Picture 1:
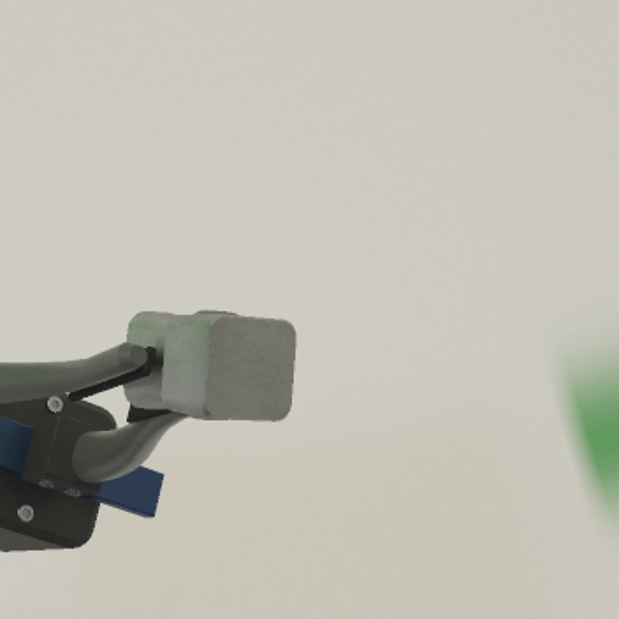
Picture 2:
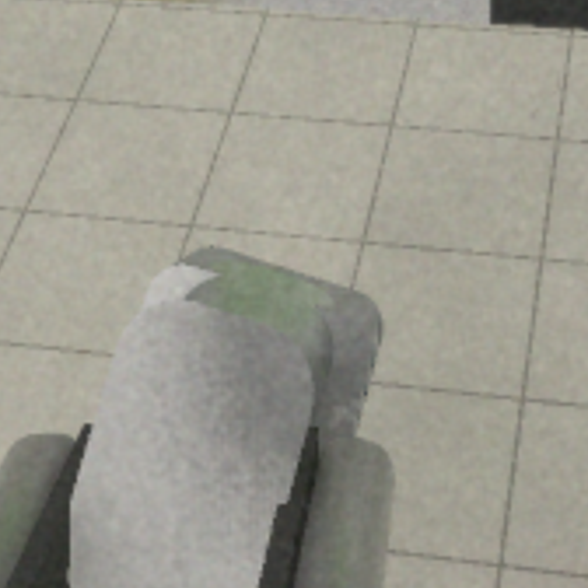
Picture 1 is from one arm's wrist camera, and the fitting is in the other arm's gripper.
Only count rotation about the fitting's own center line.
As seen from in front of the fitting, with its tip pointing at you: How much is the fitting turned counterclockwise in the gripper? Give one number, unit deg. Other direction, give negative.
17
